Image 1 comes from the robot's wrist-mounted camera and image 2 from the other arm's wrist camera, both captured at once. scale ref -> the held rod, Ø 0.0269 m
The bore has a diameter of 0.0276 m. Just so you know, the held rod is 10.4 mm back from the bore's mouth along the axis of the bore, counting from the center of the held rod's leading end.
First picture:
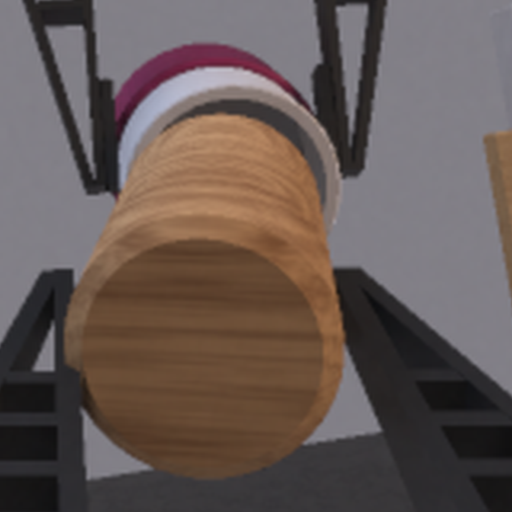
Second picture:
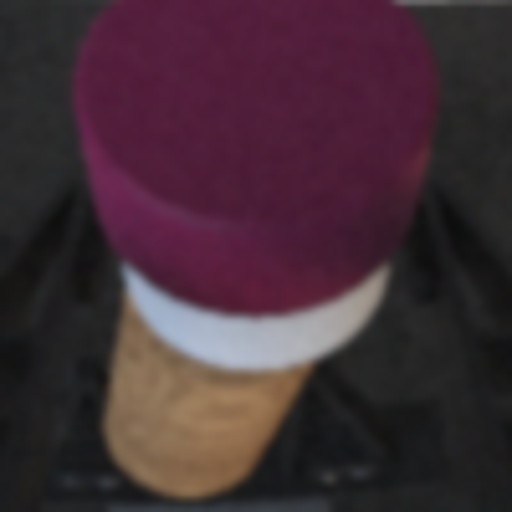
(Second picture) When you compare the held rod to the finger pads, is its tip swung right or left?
right

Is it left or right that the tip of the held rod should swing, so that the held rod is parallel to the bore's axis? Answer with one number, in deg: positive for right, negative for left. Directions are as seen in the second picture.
-8.3

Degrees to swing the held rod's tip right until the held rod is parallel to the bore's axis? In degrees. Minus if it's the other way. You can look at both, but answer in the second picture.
-8.3

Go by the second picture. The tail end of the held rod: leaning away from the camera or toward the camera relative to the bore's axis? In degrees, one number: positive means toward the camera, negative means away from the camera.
+0.6
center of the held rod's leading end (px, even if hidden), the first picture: (220, 206)
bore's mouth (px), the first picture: (232, 191)
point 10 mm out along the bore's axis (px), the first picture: (241, 206)
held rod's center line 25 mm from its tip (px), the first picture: (214, 251)
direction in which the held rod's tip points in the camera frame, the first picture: [0.20, -0.19, 0.96]
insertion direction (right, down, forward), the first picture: [0.06, -0.19, 0.98]
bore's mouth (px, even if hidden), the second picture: (256, 256)
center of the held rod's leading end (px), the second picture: (233, 290)
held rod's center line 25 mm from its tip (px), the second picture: (210, 355)
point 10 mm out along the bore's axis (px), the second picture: (256, 287)
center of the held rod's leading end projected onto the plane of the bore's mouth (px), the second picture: (232, 257)
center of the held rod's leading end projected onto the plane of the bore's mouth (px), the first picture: (212, 190)
